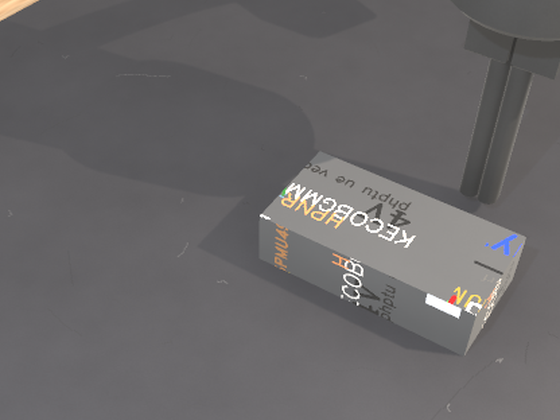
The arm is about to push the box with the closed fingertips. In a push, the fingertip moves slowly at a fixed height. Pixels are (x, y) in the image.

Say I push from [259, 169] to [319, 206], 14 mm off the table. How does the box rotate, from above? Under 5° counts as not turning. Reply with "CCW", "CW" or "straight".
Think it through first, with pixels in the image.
In the image, it goes mostly right.
The center of mass is at [387, 248].
The push's line passes through the center of mass.
Pushing right, through the center of mass, slides it with almost no turn.
Answer: straight
